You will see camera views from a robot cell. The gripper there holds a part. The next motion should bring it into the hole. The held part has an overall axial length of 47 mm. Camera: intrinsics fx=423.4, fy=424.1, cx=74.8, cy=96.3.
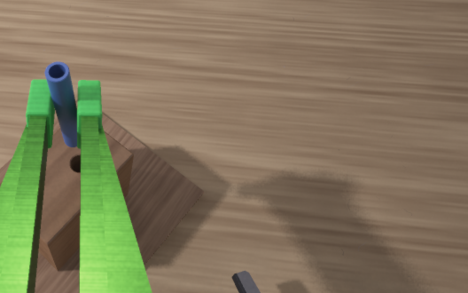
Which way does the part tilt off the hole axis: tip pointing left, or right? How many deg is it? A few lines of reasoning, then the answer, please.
Tip at (73, 138)
30 mm back along its center line: (63, 99)
If it were straight, that would be at (68, 97)
The difference has a component of 5.0 px left
At about 2.96 px/mm, that's 5.0 / 2.96 = 1.7 mm
Its rear end leans asin(1.7 / 30) = 3° that way, so its tip points right
Final answer: 3 deg right
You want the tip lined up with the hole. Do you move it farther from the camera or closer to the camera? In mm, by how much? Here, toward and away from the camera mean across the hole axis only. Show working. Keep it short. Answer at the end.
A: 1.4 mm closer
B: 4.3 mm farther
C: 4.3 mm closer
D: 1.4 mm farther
Tip at (73, 138), hole at (79, 163)
Gap along the axis ≈ 26.8 mm
Pushed straight in, it lands at (76, 166)
Its miss has a component of 2.9 px closer to the camera
Scale that way ≈ 2.04 px/mm
Offset = 2.9 / 2.04 = 1.4 mm
Final answer: D
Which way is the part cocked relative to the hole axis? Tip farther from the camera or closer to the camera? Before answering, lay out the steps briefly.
Tip at (73, 138)
30 mm back along its center line: (63, 99)
If it were straight, that would be at (68, 97)
The difference has a component of 2.3 px closer to the camera
At about 2.47 px/mm, that's 2.3 / 2.47 = 0.9 mm
Its rear end leans asin(0.9 / 30) = 2° that way, so its tip points farther from the camera
Final answer: Farther
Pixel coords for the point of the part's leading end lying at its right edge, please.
(82, 137)
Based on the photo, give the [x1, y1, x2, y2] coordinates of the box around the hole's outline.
[70, 154, 89, 172]
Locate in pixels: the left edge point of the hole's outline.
(70, 164)
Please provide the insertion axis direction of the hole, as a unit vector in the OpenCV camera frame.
[0.05, 0.55, 0.83]
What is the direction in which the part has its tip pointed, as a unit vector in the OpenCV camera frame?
[0.10, 0.52, 0.85]
